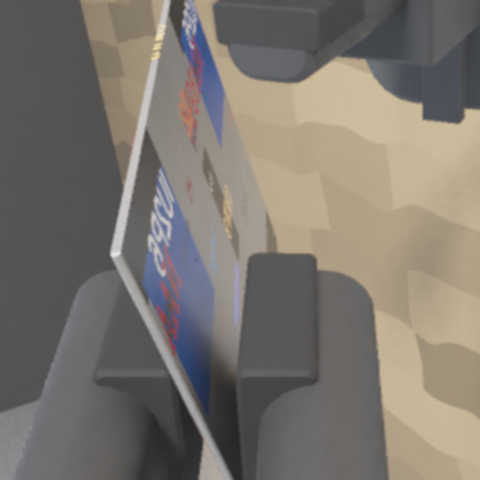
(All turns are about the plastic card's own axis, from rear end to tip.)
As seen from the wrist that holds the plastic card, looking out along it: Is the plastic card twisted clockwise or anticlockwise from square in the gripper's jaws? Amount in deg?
Anticlockwise, 15°
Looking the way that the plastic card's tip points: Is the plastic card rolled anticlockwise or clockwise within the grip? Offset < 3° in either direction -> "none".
Anticlockwise
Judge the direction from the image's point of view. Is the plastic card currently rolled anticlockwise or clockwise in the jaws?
Anticlockwise
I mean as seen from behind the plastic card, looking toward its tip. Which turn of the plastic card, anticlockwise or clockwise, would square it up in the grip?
Clockwise
